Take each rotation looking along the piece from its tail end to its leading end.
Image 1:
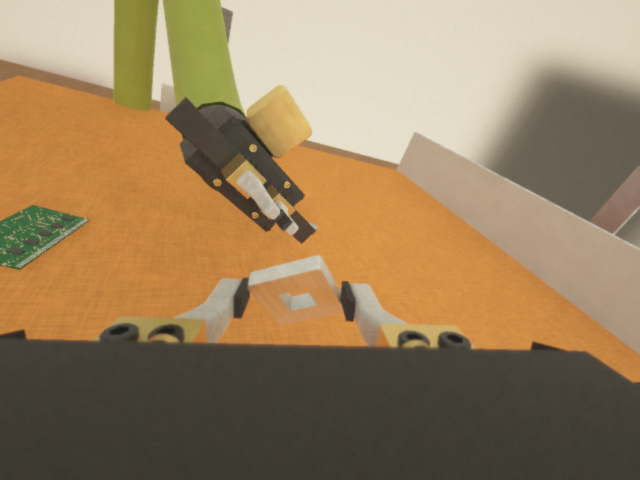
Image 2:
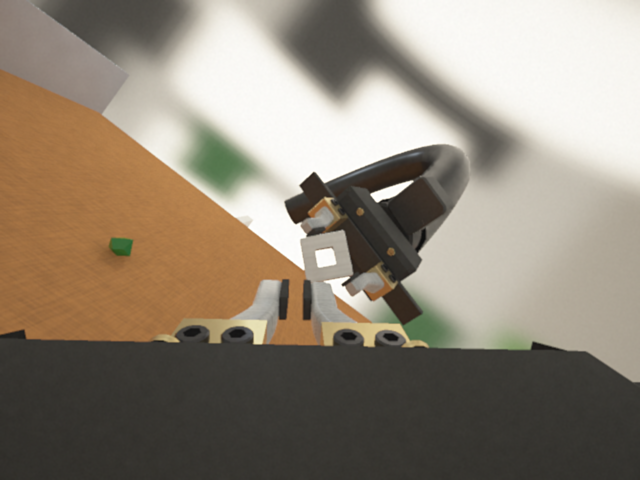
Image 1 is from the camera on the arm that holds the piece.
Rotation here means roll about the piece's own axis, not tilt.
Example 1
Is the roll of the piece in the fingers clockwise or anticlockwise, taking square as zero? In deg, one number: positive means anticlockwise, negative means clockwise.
+25
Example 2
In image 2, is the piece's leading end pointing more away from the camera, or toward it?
Toward
